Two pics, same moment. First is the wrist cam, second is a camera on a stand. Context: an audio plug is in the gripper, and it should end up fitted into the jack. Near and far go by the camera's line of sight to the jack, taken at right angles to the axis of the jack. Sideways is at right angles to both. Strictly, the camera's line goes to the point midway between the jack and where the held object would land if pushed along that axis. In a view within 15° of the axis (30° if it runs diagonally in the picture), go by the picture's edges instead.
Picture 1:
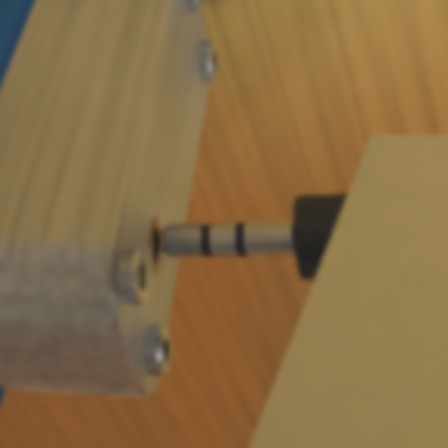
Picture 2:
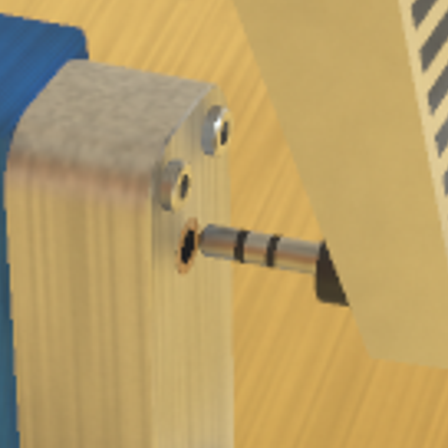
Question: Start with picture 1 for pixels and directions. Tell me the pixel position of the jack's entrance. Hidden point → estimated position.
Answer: (155, 245)
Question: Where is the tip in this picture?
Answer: (163, 241)
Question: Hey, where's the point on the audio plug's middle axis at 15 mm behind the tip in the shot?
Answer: (309, 237)
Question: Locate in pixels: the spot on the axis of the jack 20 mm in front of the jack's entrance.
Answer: (349, 245)
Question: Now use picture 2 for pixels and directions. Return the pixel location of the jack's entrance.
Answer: (187, 246)
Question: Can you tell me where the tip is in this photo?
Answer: (202, 239)
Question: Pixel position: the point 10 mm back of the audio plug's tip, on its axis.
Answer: (291, 254)
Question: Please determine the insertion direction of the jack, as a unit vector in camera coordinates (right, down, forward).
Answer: [-0.95, -0.18, 0.26]
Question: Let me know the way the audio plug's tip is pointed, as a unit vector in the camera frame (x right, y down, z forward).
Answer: [-0.96, -0.16, 0.23]
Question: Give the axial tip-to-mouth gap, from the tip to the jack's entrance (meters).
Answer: 0.0012 m
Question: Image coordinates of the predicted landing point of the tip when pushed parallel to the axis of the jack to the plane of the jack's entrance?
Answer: (191, 236)
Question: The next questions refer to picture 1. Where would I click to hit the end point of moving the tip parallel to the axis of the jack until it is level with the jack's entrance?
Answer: (152, 240)
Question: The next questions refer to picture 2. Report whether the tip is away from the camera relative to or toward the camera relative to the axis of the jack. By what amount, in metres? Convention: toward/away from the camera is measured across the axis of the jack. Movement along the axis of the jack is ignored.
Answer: away, 0.0008 m
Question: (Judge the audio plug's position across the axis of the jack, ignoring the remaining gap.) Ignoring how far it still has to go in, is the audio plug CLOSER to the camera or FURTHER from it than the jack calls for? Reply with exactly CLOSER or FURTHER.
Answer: FURTHER
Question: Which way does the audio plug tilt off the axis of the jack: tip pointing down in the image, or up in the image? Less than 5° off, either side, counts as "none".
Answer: none
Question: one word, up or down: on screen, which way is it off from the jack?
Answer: up
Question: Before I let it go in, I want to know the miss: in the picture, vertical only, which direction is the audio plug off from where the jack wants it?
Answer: Up
